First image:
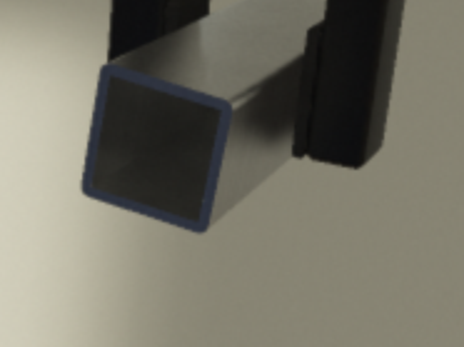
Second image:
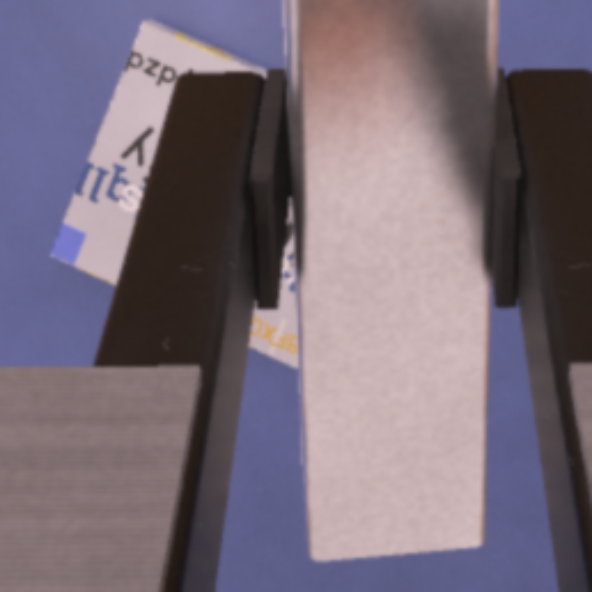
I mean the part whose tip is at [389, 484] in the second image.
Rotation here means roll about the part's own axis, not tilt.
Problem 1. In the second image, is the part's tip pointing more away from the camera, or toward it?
Away
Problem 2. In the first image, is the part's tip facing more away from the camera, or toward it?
Toward
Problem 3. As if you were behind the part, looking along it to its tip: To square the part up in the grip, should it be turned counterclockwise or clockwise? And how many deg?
6° clockwise
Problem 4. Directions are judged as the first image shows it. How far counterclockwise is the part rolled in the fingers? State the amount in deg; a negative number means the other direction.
-6
